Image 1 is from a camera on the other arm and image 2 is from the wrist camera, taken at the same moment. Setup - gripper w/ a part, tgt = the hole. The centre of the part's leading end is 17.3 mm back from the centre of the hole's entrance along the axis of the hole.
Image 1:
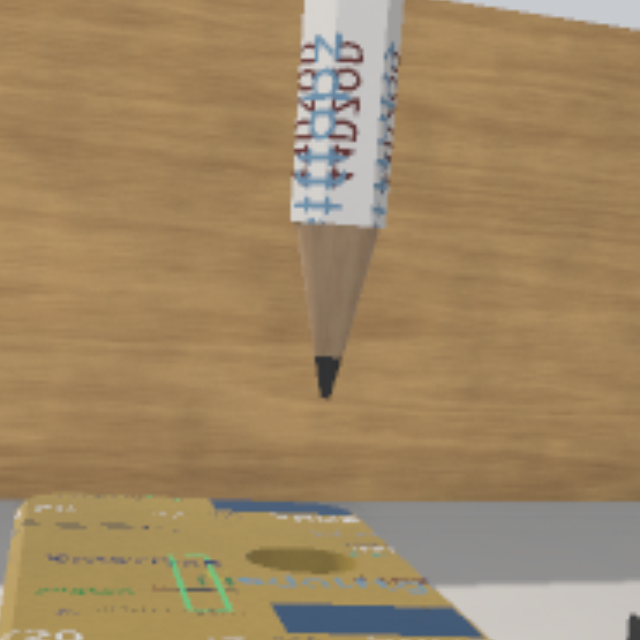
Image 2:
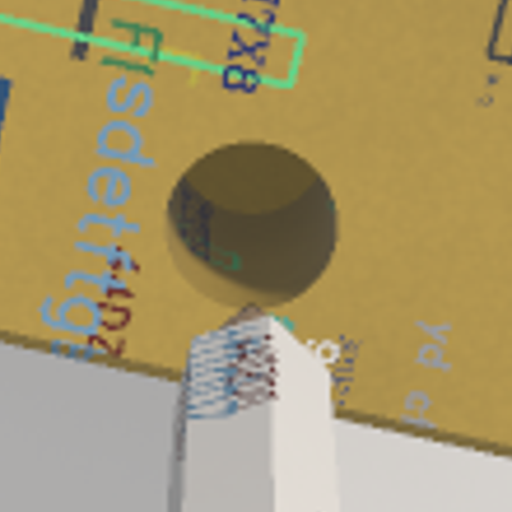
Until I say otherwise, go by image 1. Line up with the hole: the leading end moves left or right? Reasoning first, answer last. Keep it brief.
Leading end at [325, 398], hole at [302, 560]
Gap along the axis ≈ 17.3 mm
Pushed straight in, it lands at [312, 559]
Its miss has a component of 9.9 px right
Scale that way ≈ 9.35 px/mm
Offset = 9.9 / 9.35 = 1.1 mm
Answer: left
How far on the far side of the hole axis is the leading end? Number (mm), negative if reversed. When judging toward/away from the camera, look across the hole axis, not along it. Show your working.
Image 1: leading end at [325, 398], hole at [302, 560]
Image 2: leading end at [251, 311], hole at [251, 226]
Let g be the gap along the axis, d the offset away from image 1's camera, and s the offset to the right in image 1
s ≈ 1.1 mm
In image 1 it looks 17.0 mm out along the axis: 0.98 g + 0.21 d = 17.0
In image 2 it looks 0.0 mm across the axis (right is positive): 0.91 d - 0.41 s = 0.0
Solving: g = 17.2 mm, d = 0.5 mm
Answer: 0.5
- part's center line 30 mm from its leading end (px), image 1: [347, 95]
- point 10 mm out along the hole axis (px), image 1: [309, 467]
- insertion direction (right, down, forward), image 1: [-0.07, 0.97, 0.23]
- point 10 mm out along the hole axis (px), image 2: [251, 264]
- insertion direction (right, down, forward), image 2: [0.00, -0.34, 0.94]
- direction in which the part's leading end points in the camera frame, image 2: [0.00, -0.34, 0.94]
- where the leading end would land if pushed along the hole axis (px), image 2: [251, 242]
